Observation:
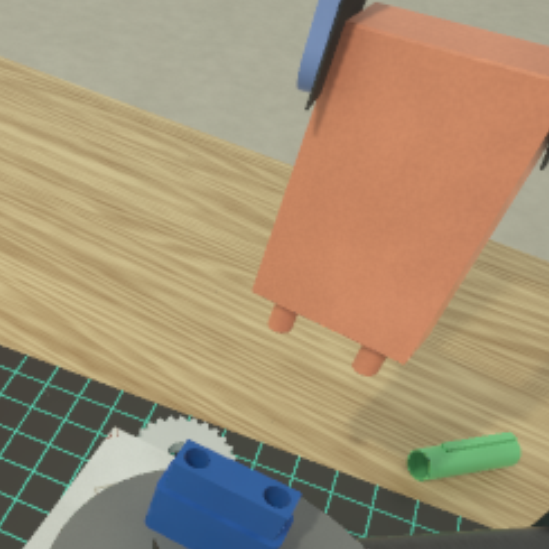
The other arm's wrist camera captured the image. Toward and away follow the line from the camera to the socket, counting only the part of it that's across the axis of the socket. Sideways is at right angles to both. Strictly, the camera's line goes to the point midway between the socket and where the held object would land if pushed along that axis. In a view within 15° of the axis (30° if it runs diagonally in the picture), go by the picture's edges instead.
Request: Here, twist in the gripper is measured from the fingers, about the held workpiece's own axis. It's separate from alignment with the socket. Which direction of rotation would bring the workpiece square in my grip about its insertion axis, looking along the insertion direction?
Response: Counterclockwise
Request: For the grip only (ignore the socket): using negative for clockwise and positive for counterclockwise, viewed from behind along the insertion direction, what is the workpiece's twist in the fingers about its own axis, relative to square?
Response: -9°
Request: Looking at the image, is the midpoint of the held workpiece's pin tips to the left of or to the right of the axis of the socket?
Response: Right
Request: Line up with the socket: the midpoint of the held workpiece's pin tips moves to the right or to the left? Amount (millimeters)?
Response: Left, 3.7 mm
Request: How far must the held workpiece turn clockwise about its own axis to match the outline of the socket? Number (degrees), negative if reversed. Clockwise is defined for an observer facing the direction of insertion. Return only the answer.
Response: -9
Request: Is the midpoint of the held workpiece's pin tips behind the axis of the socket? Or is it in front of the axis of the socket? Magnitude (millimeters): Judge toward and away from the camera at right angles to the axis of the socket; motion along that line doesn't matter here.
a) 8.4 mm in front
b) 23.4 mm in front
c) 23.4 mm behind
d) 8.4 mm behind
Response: c
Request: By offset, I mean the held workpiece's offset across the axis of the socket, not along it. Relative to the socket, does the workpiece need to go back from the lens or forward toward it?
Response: Forward toward the lens, 23.4 mm.
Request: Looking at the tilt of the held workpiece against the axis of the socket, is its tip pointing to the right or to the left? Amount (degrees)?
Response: Right, 2°
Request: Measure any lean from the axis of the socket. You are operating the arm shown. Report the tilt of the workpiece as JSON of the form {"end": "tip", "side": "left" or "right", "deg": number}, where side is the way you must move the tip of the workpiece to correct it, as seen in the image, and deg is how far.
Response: {"end": "tip", "side": "left", "deg": 2}
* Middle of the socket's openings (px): x=236, y=477
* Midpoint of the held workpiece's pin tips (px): x=320, y=347
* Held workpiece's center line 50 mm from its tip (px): x=415, y=148
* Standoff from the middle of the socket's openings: 30.1 mm
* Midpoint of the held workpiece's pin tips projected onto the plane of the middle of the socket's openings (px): x=278, y=426
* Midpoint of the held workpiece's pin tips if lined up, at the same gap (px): x=274, y=400
